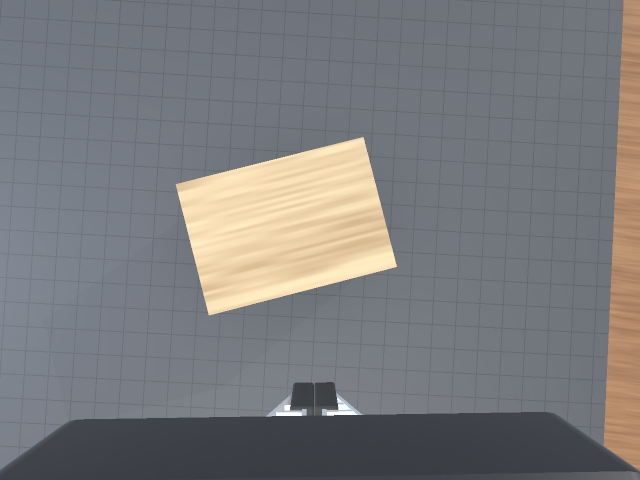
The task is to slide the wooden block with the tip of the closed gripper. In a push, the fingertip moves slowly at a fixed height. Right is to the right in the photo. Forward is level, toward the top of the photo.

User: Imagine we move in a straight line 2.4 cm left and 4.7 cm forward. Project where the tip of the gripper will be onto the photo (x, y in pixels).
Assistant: (252, 271)

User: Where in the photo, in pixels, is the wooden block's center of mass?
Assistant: (290, 228)

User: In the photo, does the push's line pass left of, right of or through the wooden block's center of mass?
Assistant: Left of it

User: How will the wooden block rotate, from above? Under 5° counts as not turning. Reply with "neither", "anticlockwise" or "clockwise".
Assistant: clockwise
